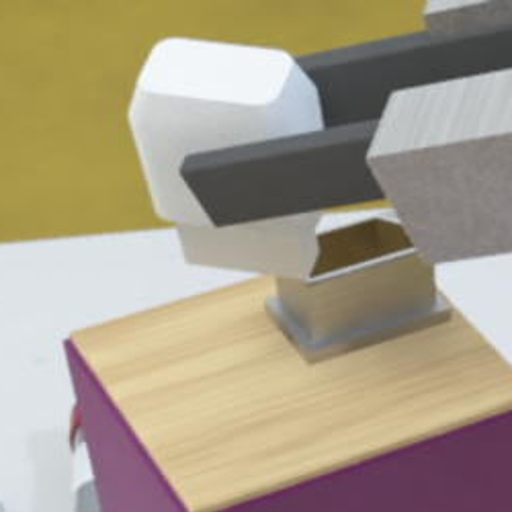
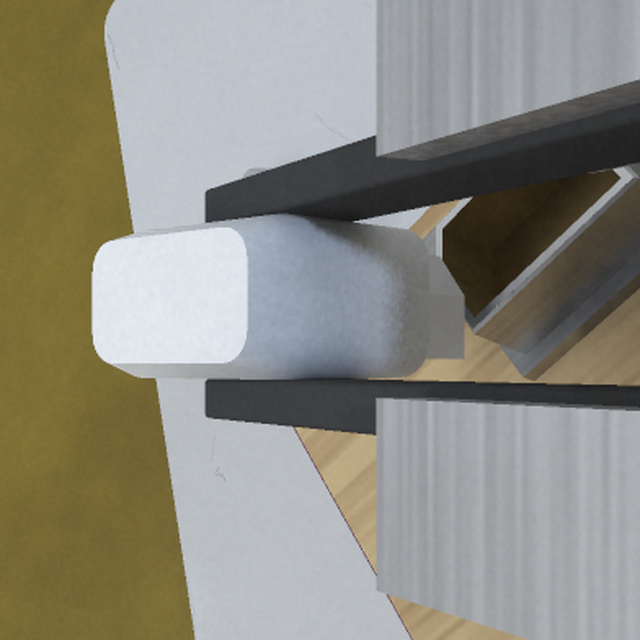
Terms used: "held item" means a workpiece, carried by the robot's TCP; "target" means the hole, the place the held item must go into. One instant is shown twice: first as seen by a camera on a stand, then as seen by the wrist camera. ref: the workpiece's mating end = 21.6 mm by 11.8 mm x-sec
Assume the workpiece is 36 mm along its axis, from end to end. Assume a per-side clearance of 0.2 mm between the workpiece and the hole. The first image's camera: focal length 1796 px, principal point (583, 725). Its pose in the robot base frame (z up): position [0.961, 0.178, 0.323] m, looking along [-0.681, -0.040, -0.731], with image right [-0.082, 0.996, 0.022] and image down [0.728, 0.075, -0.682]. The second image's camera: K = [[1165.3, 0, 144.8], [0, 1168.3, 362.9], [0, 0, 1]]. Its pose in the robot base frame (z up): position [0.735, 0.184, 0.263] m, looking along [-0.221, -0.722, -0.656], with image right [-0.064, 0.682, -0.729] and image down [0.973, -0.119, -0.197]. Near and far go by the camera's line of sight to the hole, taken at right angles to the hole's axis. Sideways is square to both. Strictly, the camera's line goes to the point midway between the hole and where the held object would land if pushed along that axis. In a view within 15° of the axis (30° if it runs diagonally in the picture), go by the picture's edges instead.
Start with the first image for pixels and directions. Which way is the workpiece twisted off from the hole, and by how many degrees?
Clockwise, 43°
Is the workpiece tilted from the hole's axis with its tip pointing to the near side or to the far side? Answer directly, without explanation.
Far side
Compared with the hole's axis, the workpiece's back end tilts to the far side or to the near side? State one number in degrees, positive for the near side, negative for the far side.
11
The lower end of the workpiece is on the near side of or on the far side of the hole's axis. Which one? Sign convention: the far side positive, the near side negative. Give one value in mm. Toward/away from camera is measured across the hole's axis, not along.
-6.2
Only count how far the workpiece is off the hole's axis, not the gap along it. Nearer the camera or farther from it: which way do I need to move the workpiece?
Farther from it.
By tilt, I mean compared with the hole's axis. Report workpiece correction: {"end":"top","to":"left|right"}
{"end":"top","to":"right"}
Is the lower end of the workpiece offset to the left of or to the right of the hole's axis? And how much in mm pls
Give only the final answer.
Left, 16.5 mm
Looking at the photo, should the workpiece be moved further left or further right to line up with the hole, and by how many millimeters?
Further right, 16.5 mm
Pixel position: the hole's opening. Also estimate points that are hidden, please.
(352, 244)
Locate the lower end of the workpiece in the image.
(257, 249)
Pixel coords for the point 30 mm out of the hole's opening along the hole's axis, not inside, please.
(339, 85)
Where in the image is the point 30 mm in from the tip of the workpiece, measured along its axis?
(223, 105)
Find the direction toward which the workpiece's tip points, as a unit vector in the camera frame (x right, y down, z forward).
[0.02, 0.53, 0.85]
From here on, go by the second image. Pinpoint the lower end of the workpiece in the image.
(387, 309)
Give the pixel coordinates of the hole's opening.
(515, 215)
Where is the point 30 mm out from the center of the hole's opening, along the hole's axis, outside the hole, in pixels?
(357, 130)
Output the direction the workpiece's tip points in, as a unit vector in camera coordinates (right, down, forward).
[0.75, 0.00, 0.67]
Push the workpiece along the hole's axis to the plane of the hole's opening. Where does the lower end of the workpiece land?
(408, 318)
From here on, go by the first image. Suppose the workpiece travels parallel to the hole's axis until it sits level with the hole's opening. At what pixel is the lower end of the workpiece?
(259, 271)
